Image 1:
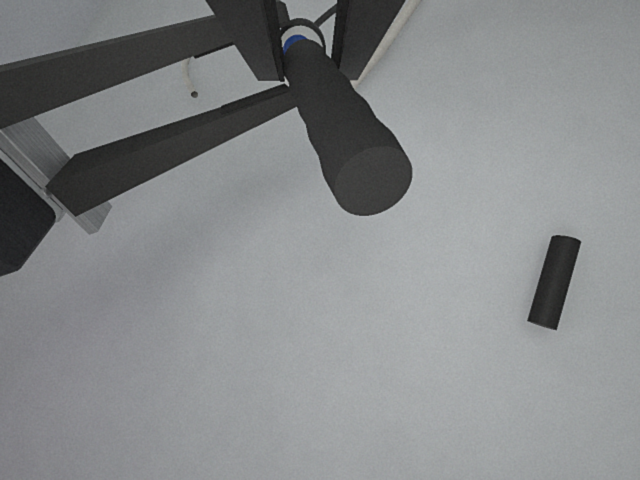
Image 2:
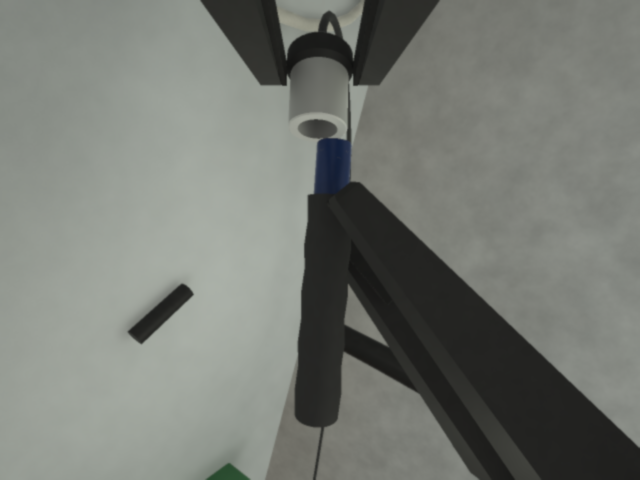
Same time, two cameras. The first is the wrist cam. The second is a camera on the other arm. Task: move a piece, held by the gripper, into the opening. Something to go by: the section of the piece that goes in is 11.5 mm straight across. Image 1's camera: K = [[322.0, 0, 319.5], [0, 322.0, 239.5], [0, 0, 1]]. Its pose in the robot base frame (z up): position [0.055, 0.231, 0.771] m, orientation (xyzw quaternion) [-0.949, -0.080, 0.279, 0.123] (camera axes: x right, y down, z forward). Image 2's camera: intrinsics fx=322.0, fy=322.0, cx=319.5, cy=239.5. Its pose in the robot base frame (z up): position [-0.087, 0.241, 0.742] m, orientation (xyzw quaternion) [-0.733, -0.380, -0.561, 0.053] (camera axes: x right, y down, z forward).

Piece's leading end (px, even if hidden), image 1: [297, 52]
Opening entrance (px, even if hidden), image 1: [300, 64]
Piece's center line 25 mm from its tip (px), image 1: [309, 72]
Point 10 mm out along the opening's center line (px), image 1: [300, 73]
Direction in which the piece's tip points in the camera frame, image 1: [-0.20, -0.67, 0.71]
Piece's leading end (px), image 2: [334, 143]
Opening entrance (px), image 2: [317, 129]
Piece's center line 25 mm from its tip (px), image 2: [329, 219]
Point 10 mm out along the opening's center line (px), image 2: [316, 158]
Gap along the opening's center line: 4.3 mm
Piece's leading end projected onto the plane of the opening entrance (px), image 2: [334, 130]
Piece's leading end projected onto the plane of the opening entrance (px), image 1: [297, 48]
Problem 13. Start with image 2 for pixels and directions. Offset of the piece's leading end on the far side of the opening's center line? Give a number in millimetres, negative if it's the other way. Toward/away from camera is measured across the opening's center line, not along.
0.5
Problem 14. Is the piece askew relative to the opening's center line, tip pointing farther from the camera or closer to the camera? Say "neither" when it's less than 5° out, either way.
Closer
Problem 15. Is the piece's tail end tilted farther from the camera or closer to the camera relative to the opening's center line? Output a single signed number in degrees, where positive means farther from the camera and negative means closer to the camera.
9
